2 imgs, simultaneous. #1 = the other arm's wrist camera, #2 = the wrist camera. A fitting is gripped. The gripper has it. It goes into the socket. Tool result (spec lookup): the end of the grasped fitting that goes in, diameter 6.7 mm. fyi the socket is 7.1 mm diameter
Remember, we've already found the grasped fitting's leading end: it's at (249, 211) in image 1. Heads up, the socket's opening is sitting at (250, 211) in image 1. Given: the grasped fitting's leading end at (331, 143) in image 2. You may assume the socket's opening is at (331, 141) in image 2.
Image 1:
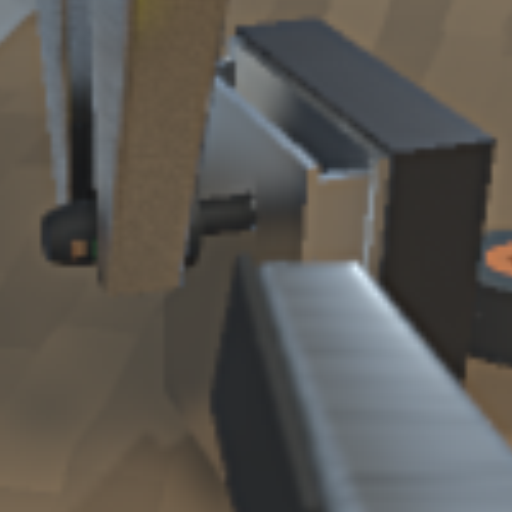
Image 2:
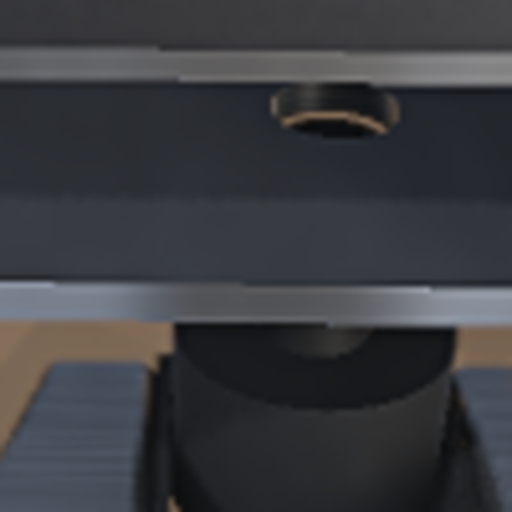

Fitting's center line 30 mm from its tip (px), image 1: (90, 232)
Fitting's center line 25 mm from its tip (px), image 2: (299, 486)
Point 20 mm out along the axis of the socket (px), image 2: (305, 425)
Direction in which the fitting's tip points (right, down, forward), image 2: [0.01, -0.77, -0.64]
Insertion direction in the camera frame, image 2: [0.01, -0.77, -0.64]
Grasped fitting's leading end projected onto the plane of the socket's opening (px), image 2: (331, 141)
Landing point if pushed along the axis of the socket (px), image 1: (250, 211)
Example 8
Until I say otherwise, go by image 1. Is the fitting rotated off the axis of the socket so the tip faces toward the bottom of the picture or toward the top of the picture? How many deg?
0 degrees
